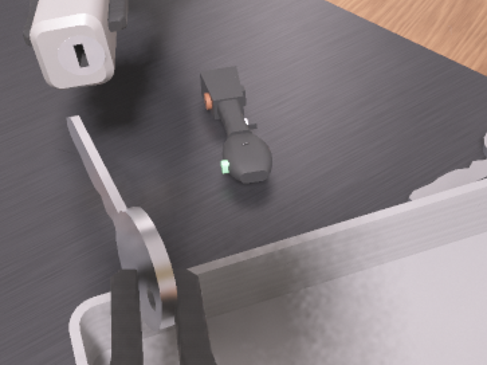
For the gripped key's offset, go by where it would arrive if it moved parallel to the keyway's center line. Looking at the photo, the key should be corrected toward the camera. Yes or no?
Yes
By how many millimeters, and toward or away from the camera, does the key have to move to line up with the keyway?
2 mm toward the camera.
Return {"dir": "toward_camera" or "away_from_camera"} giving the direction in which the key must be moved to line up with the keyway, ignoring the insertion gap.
{"dir": "toward_camera"}
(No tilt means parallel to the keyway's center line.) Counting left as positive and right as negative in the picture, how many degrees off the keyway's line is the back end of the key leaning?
-23°
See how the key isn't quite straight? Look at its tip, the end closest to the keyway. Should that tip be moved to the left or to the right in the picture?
Right
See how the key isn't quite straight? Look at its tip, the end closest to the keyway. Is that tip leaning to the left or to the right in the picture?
Left
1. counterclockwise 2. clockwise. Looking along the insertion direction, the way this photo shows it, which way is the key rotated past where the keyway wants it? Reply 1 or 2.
2
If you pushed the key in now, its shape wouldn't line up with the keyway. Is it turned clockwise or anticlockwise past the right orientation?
It's turned clockwise past it.
